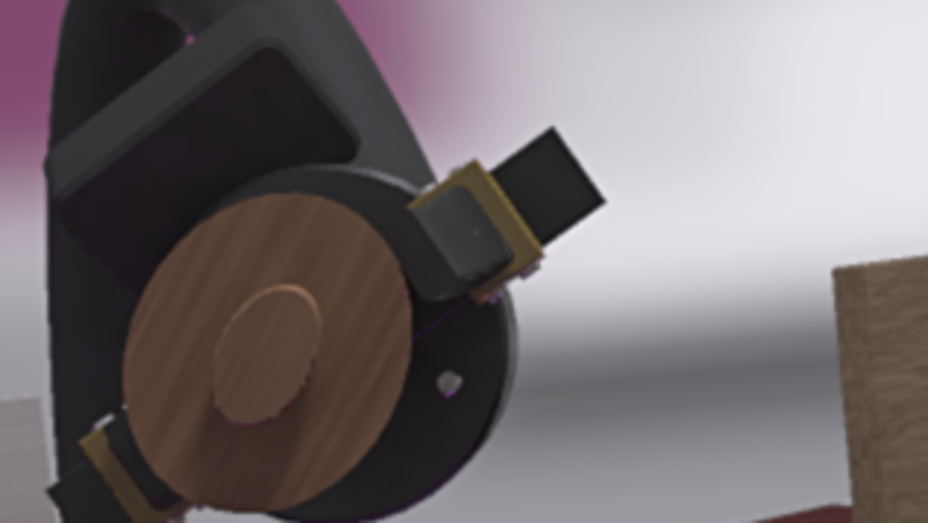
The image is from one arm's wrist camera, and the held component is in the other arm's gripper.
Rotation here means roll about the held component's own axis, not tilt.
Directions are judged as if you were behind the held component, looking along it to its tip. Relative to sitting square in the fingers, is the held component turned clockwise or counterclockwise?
Clockwise
